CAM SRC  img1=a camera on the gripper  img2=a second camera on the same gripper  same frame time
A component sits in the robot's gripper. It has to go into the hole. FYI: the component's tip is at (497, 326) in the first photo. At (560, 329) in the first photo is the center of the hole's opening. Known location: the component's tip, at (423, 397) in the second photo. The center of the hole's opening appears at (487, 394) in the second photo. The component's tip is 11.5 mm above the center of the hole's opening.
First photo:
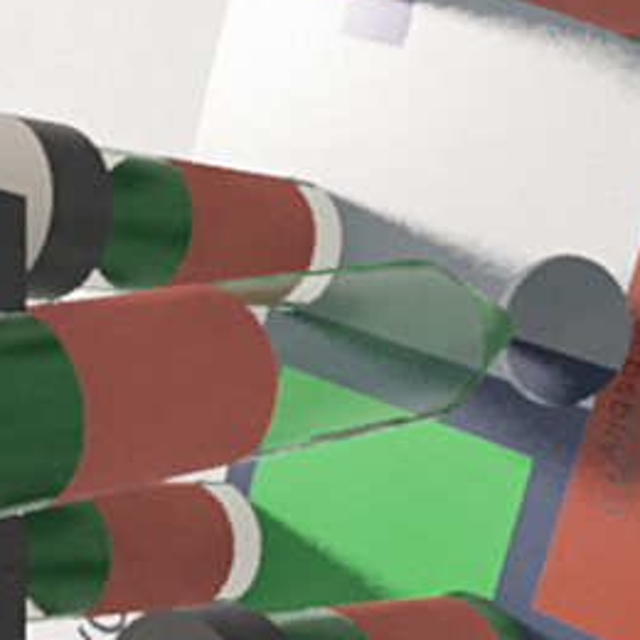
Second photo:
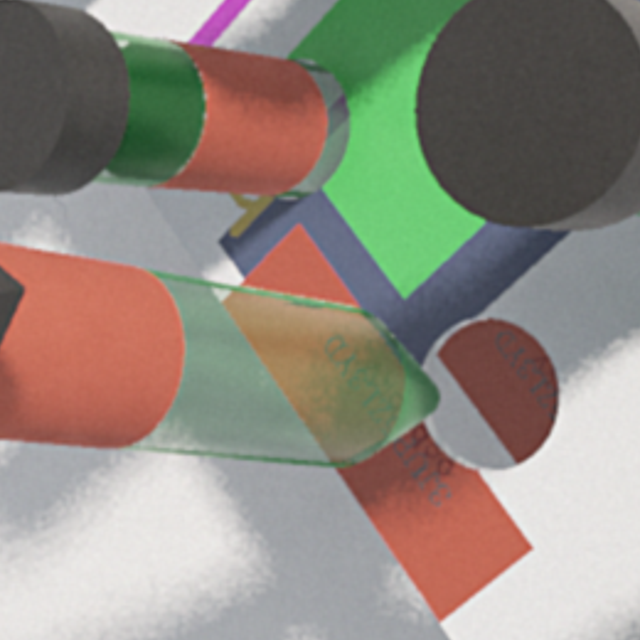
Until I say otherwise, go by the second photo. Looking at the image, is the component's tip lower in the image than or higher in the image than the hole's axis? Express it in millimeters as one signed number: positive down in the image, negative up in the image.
-0.2
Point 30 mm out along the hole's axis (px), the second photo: (311, 408)
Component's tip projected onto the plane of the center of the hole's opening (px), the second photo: (486, 392)
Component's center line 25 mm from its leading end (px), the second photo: (242, 373)
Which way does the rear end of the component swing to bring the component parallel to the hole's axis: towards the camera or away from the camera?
Towards
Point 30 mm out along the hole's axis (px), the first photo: (382, 313)
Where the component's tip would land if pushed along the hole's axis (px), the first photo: (560, 331)
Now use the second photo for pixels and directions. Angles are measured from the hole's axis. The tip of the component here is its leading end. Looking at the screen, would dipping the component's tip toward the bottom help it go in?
No
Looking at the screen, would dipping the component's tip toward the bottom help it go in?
No
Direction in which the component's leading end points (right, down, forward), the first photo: [0.72, -0.14, 0.68]
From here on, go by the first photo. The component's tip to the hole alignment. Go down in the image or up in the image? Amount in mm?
0.2 mm up
